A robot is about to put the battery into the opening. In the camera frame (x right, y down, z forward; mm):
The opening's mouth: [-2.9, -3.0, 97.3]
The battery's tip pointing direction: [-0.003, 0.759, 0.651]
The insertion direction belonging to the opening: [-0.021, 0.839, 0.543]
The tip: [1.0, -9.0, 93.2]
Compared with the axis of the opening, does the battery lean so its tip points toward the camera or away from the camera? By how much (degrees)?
Away, 8°
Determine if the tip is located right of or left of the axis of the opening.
Right
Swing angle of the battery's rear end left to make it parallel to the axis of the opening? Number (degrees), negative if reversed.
-1
